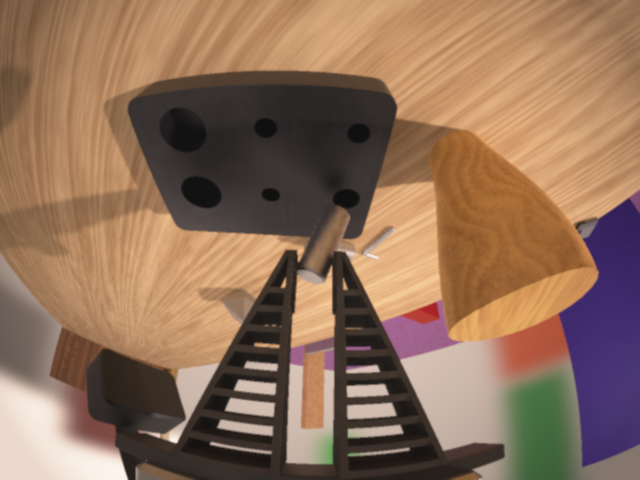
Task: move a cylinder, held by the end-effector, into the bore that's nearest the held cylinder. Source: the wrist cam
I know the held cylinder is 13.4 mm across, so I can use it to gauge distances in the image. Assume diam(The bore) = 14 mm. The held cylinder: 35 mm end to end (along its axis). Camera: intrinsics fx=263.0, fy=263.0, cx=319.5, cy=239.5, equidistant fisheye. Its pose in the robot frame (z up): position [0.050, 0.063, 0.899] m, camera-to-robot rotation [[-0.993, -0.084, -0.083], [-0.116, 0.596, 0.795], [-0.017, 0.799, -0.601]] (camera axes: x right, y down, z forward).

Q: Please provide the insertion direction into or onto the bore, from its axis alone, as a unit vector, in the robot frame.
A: [0.00, 0.00, -1.00]

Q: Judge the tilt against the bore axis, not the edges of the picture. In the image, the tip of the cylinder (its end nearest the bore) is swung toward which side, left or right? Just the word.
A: right

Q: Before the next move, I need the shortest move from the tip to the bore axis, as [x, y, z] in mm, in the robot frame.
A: [-5.2, 0.3, 0.0]

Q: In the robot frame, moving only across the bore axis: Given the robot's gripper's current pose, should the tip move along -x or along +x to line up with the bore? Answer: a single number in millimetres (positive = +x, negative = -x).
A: -5.2

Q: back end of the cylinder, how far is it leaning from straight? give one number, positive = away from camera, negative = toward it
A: +3°

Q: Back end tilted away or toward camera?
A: away

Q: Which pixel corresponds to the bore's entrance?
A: (346, 199)

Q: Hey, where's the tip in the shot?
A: (337, 213)

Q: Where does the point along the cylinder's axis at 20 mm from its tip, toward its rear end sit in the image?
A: (322, 247)

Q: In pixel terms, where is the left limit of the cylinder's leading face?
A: (325, 210)

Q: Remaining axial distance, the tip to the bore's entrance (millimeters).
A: 10.7 mm

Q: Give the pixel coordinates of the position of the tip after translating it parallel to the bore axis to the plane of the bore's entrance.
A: (336, 197)
